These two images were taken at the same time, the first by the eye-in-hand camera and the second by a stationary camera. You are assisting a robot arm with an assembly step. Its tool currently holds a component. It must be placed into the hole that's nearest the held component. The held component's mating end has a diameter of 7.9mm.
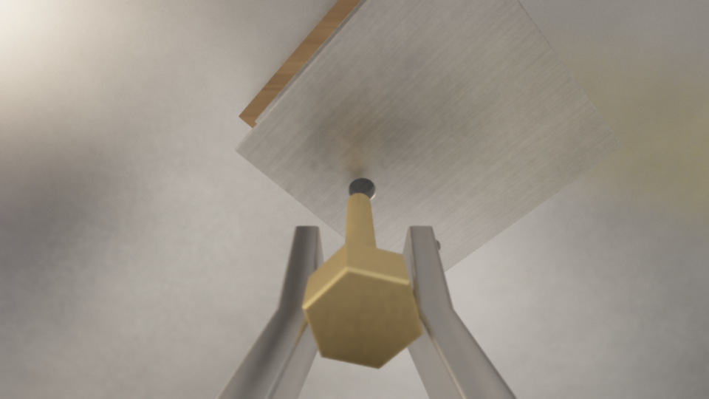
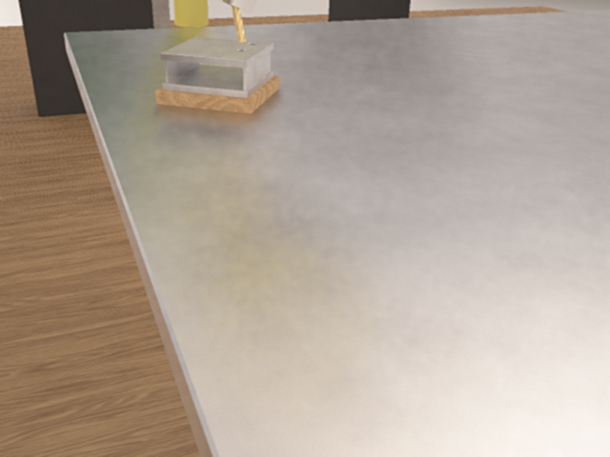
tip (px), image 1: [358, 204]
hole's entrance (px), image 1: [362, 190]
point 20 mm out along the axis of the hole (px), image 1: [363, 221]
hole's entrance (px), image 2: [241, 50]
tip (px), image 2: [242, 41]
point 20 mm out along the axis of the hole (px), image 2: [241, 30]
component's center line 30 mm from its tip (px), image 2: [236, 11]
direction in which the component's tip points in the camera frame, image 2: [0.13, 0.83, 0.54]
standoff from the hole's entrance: 10 mm
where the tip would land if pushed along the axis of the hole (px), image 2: [242, 50]
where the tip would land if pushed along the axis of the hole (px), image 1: [358, 190]
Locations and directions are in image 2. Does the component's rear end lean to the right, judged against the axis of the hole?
no
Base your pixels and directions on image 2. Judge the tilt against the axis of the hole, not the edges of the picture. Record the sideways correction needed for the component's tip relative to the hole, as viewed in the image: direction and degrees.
Left, 10°
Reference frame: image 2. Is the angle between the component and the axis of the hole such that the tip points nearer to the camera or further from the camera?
further
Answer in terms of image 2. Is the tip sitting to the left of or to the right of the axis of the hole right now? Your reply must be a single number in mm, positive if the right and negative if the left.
0
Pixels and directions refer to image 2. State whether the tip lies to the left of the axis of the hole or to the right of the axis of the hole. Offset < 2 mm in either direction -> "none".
none
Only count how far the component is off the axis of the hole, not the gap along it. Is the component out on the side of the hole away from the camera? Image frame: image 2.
No
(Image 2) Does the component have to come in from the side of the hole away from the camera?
No
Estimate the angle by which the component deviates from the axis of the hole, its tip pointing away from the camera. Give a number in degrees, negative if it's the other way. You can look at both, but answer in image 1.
+11
